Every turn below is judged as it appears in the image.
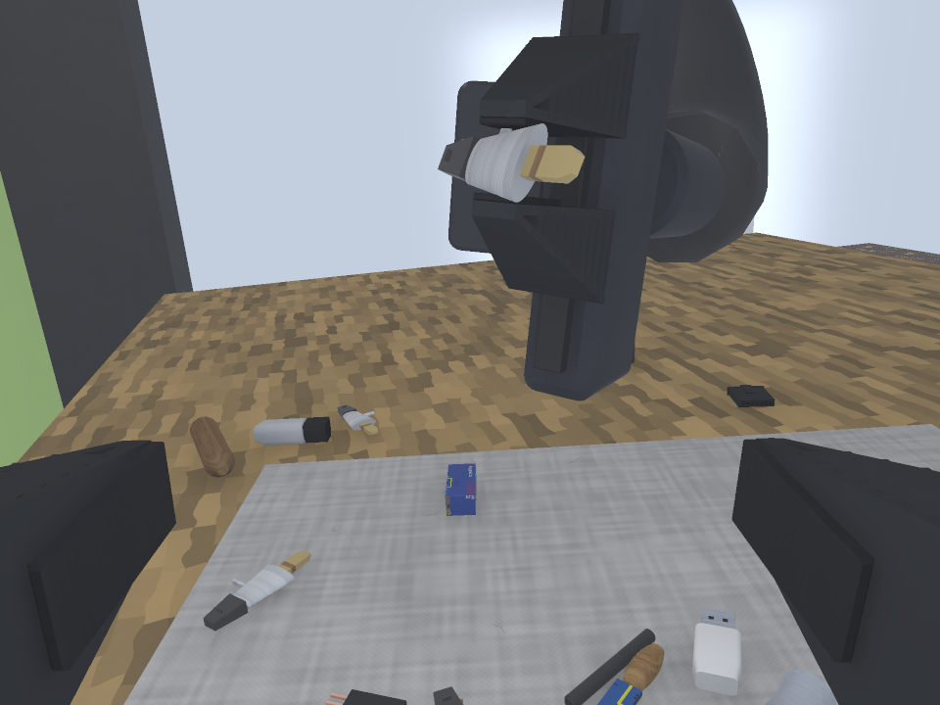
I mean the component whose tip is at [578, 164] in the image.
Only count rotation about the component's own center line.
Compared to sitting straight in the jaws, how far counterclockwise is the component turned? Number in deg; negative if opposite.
-18

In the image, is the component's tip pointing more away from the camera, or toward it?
Toward
